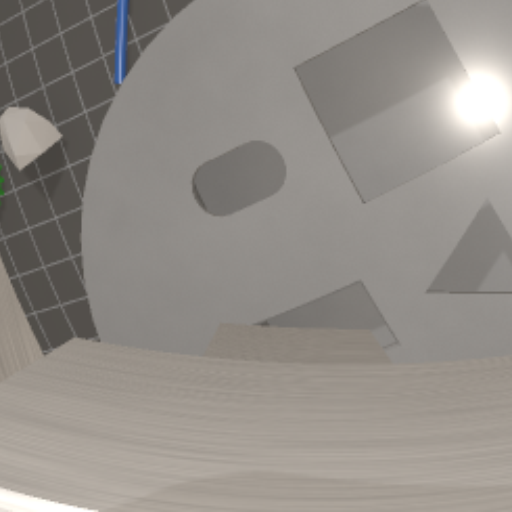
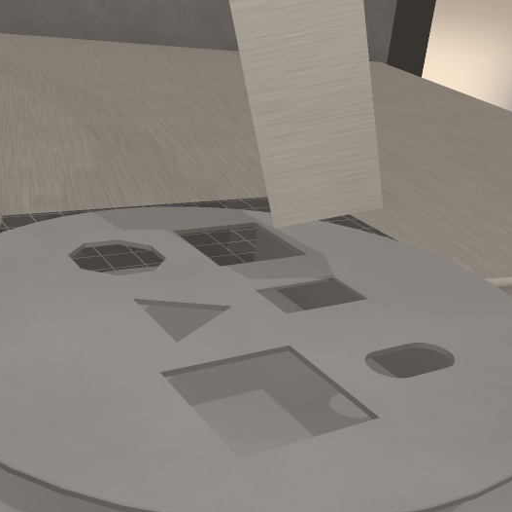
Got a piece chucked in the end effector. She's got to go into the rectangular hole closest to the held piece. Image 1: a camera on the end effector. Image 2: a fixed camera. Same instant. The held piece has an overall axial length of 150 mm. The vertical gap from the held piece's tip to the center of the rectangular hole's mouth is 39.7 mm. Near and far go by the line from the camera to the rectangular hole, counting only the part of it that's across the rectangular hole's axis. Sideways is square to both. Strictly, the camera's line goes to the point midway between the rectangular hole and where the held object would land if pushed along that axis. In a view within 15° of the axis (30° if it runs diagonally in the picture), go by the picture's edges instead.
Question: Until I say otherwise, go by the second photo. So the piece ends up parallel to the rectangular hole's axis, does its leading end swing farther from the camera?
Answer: No
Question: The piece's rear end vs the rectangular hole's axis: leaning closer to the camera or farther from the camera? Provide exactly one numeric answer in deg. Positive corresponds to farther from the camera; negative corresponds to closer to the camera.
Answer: -12
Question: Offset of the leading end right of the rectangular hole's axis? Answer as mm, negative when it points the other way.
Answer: 0
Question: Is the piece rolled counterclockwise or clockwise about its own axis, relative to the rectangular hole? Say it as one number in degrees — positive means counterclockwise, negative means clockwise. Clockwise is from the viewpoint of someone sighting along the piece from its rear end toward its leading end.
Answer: -29
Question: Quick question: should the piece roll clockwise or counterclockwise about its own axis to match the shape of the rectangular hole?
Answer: Counterclockwise
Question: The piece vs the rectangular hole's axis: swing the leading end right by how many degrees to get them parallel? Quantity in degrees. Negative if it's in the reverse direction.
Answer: -15
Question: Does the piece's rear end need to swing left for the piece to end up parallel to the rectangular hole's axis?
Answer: No
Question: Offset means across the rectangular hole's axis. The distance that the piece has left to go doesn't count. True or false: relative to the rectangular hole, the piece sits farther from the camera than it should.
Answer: False
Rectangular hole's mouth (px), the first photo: (324,336)
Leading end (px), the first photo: (295,366)
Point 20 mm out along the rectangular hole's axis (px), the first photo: (309,357)
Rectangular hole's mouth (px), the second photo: (312,292)
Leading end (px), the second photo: (324,204)
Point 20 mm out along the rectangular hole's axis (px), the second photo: (319,247)
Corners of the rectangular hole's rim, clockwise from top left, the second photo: (254,288), (335,275), (370,297), (287,312)
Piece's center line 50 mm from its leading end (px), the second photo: (305,74)
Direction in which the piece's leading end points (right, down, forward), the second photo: [0.17, 0.78, 0.61]
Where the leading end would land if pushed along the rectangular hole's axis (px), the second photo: (311,297)
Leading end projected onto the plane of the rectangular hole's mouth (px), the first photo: (327,323)
